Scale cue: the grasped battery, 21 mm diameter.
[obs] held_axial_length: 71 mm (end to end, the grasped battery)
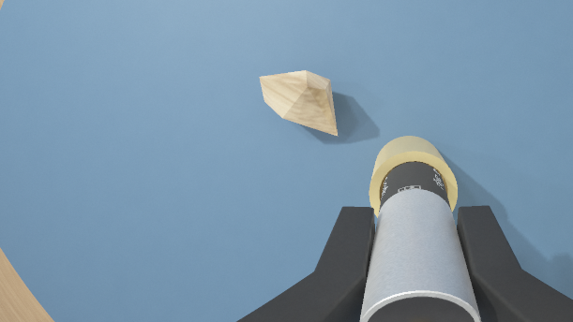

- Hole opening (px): (413, 194)
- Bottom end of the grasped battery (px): (413, 190)
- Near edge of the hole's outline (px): (407, 161)
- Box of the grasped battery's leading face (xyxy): [383, 161, 444, 217]
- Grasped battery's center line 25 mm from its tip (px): (415, 223)
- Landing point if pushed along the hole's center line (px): (413, 189)

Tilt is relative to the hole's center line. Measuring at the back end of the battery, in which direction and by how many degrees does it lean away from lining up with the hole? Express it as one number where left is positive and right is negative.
+3°

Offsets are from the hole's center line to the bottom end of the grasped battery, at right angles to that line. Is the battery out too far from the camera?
No

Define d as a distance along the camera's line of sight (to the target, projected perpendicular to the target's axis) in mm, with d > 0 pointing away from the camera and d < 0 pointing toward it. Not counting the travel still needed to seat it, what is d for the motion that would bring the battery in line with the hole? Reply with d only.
2

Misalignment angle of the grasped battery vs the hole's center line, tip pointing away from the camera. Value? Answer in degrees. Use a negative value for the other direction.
-5

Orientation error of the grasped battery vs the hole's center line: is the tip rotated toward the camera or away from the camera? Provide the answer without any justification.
Toward
